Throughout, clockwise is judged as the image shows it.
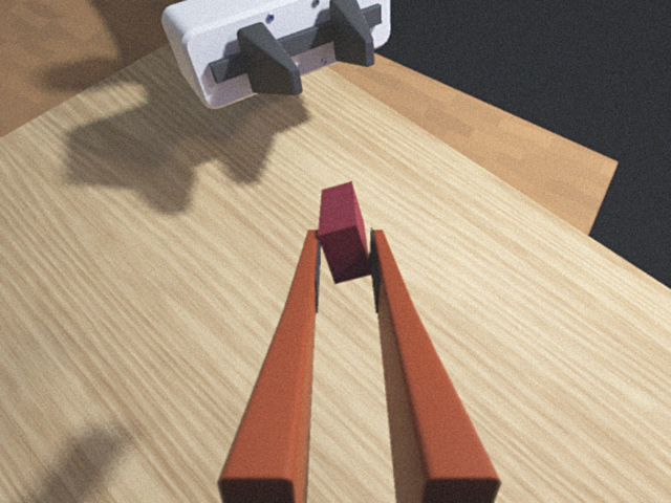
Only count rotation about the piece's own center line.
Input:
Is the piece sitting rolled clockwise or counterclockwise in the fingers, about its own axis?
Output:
Counterclockwise
